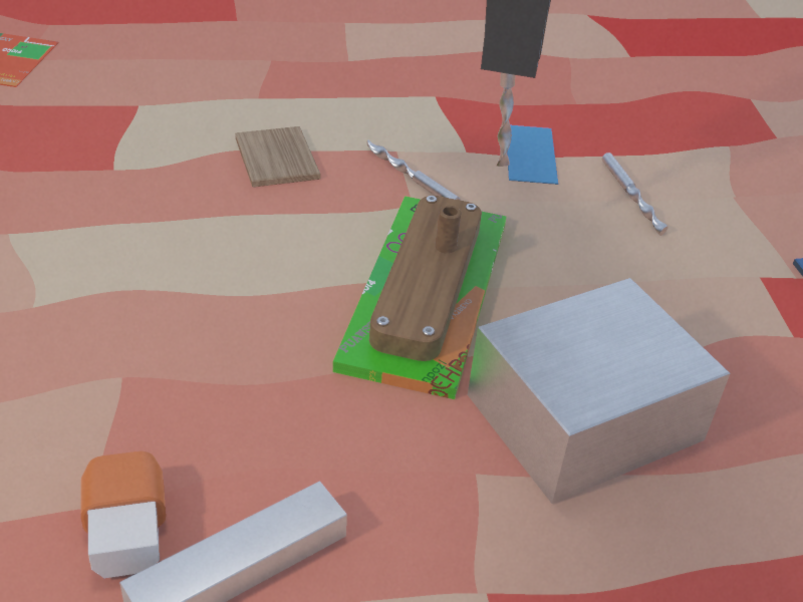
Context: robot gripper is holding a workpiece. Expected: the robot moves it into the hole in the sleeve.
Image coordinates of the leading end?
(502, 164)
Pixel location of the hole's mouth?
(450, 211)
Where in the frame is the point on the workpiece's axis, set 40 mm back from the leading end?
(507, 77)
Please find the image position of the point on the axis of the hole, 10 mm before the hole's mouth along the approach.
(452, 192)
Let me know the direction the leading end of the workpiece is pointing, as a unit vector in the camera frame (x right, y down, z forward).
[0.00, 0.83, 0.56]
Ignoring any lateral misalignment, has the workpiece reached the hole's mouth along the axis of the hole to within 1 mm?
No
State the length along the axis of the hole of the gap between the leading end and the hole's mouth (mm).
13.7 mm
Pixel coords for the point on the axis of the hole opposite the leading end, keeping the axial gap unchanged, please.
(453, 184)
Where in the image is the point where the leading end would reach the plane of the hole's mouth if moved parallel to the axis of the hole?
(498, 191)
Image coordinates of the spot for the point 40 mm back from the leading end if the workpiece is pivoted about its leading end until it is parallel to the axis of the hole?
(515, 82)
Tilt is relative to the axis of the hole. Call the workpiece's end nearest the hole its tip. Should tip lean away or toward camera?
away
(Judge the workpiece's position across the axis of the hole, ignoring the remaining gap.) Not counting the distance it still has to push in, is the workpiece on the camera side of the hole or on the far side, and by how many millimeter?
On the far side, 20.0 mm.
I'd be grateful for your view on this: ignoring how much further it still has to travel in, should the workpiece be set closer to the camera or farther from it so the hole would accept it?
closer
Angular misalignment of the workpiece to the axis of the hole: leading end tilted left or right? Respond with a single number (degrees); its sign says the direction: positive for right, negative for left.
+5
